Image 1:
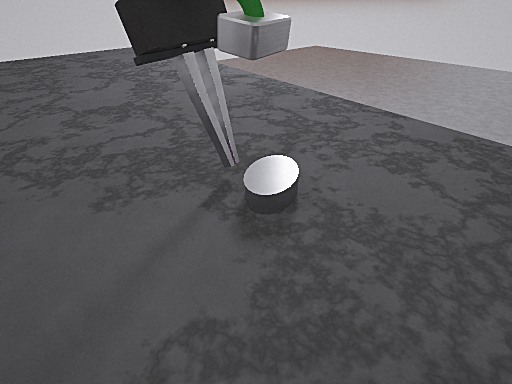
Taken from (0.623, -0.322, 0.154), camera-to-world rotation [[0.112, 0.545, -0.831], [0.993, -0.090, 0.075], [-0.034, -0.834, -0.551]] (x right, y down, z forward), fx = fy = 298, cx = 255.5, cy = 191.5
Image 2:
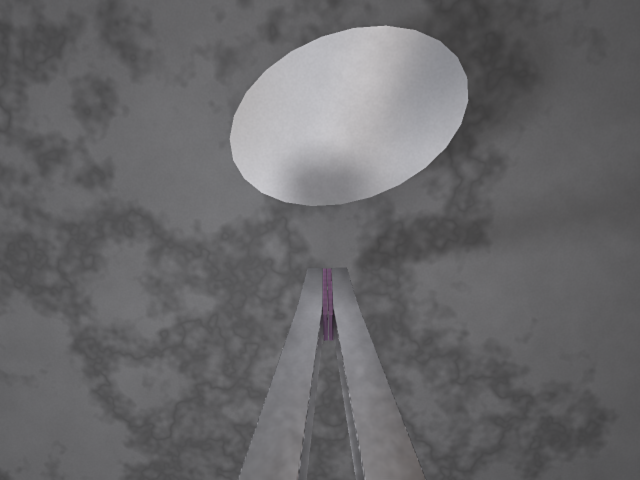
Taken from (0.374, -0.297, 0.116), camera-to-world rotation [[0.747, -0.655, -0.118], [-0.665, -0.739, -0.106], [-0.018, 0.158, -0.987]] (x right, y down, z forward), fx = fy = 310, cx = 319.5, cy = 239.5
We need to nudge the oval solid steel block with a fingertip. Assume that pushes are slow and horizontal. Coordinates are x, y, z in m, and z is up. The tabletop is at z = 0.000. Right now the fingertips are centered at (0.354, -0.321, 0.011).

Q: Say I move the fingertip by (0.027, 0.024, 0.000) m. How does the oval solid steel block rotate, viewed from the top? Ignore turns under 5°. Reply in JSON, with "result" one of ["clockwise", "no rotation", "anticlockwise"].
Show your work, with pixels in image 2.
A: The push goes from (327, 280) to (340, 175).
In image 2, it goes mostly up.
The center of mass is at (345, 126).
The push's line passes through the center of mass.
Pushing up, through the center of mass, slides it with almost no turn.
Answer: {"result": "no rotation"}
